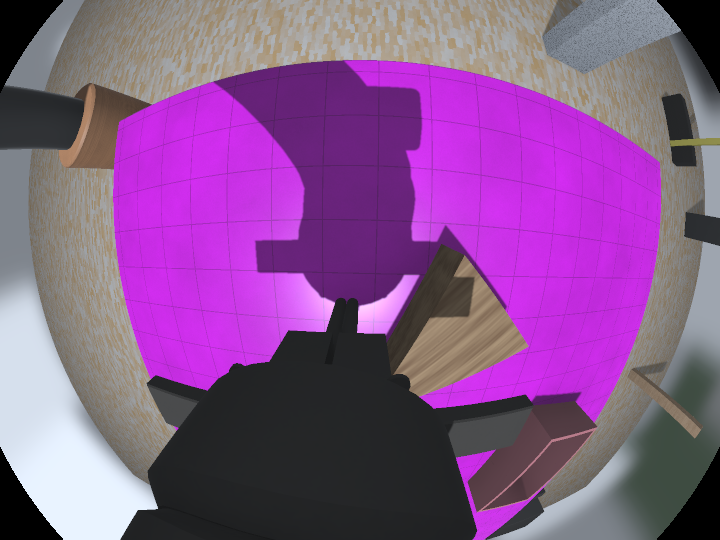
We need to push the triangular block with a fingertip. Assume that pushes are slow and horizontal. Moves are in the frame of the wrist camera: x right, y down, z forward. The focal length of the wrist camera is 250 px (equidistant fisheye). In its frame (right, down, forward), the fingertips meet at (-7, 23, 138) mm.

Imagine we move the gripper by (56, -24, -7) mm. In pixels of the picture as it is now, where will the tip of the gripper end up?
(448, 267)

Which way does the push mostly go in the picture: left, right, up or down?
right

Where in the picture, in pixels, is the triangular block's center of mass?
(446, 332)

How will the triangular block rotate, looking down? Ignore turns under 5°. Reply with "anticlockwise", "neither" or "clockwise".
clockwise

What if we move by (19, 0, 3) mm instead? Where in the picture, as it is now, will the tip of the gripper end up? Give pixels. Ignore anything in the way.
(381, 309)

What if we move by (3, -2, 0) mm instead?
(351, 306)

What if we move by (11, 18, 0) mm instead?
(366, 340)

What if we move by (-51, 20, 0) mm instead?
(263, 340)
